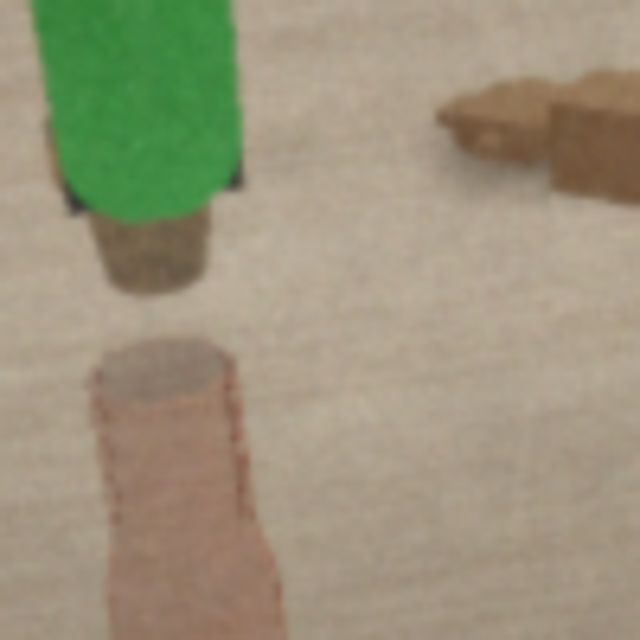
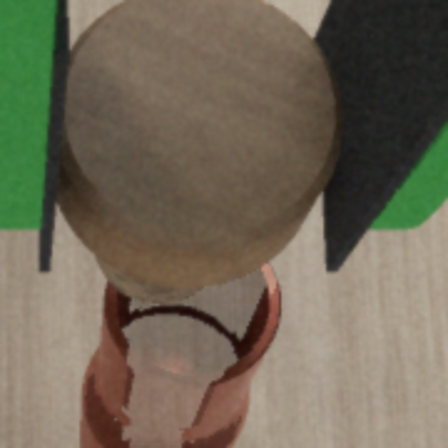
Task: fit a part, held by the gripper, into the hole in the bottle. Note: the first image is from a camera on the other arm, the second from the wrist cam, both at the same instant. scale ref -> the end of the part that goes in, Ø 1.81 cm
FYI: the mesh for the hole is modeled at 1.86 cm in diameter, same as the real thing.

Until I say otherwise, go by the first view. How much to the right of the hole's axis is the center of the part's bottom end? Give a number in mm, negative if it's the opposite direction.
1.4
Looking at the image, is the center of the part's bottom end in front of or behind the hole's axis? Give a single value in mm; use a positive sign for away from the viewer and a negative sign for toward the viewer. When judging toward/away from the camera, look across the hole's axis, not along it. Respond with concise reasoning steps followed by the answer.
The first view: lower end at (157, 271), hole at (161, 370)
The second view: lower end at (158, 241), hole at (192, 301)
Let g be the gap along the axis, d the offset away from the first view's camera, and s the offset to the right in the first view
s ≈ 1.4 mm
In the first view it looks 13.9 mm out along the axis: 0.88 g + 0.47 d = 13.9
In the second view it looks -5.4 mm across the axis (right is positive): -0.97 d - 0.24 s = -5.4
Solving: g = 13.0 mm, d = 5.2 mm
Answer: 5.2
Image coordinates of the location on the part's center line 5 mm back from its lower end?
(153, 239)
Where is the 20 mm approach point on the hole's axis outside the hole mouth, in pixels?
(143, 242)
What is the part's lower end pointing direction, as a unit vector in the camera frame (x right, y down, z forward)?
[0.09, 0.84, 0.53]
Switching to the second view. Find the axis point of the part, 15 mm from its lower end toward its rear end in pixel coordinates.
(180, 171)
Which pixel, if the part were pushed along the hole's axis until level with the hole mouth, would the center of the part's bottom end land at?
(149, 289)
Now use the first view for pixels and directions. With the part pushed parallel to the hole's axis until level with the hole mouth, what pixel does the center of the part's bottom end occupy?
(168, 351)
